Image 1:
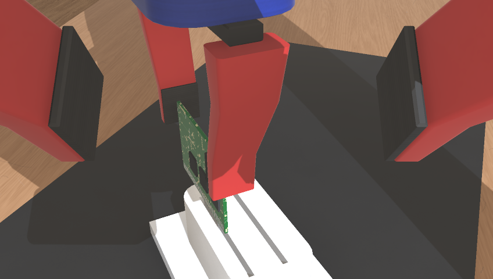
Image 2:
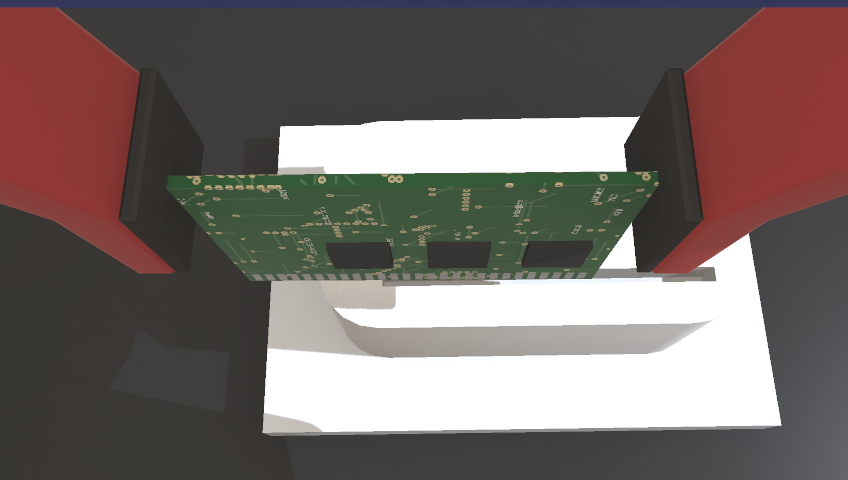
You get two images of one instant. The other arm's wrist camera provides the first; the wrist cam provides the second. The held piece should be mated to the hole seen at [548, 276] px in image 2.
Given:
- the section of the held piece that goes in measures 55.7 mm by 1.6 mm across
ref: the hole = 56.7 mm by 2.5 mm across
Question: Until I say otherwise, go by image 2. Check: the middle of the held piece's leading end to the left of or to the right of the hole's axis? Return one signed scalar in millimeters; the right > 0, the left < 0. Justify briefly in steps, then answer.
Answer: Lower end at (420, 275), hole at (548, 276)
Gap along the axis ≈ 4.8 mm
Pushed straight in, it lands at (420, 283)
Its miss has a component of 122.7 px to the left
Scale that way ≈ 5.9 px/mm
Offset = 122.7 / 5.9 = 20.8 mm
Answer: -20.8
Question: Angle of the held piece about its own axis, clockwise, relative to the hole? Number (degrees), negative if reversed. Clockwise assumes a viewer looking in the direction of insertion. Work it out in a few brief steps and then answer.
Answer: Across its lower end, its midline runs from (255, 276) to (586, 274)
Matched to the hole, that would run from (255, 278) to (586, 272)
So it's rolled about 1° clockwise
Answer: 1
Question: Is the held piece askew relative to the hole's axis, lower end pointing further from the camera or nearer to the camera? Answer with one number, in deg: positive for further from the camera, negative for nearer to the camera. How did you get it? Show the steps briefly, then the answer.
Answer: If it were straight, the held piece would be seen about 16° from end-on
It's seen about 16° from end-on
Its top leans 16 - 16 = 0°
Answer: 0
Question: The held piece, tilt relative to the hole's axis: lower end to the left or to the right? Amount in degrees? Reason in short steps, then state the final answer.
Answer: Lower end at (420, 275)
30 mm back along its center line: (413, 208)
If it were straight, that would be at (416, 207)
The difference has a component of 2.3 px to the left
At about 7.96 px/mm, that's 2.3 / 7.96 = 0.3 mm
Its top leans asin(0.3 / 30) = 1° that way, so its lower end points to the right
Answer: Right, 1°
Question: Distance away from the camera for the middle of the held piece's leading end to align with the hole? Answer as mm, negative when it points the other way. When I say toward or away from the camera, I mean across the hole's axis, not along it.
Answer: 6.7
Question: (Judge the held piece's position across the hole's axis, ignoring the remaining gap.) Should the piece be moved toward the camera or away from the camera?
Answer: away from the camera
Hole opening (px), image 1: (224, 232)
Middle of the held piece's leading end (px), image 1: (204, 197)
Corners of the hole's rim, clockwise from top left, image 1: (198, 197), (203, 195), (254, 275), (249, 277)
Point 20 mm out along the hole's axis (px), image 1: (222, 198)
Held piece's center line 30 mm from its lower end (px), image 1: (199, 144)
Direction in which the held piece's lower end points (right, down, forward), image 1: [0.02, 0.85, 0.53]
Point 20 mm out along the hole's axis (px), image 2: (569, 237)
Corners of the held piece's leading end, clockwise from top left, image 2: (256, 271), (585, 269), (586, 279), (255, 281)
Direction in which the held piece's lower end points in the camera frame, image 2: [0.02, 0.33, 0.95]
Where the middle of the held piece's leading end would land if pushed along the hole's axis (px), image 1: (204, 204)
